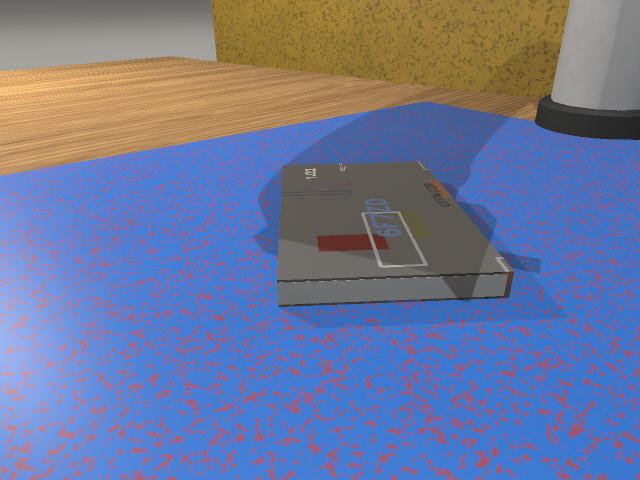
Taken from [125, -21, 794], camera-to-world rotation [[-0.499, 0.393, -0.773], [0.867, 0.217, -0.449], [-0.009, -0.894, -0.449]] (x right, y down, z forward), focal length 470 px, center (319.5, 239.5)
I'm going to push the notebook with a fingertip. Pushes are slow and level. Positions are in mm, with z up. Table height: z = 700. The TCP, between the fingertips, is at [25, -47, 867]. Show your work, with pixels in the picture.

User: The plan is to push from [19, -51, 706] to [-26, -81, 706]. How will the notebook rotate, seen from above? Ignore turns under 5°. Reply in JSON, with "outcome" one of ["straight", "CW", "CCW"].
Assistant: Center of mass: [368, 215]
Path: [416, 346] to [382, 255]
The line of the push goes through the center of mass.
That leaves almost no lever to turn it.
Answer: {"outcome": "straight"}
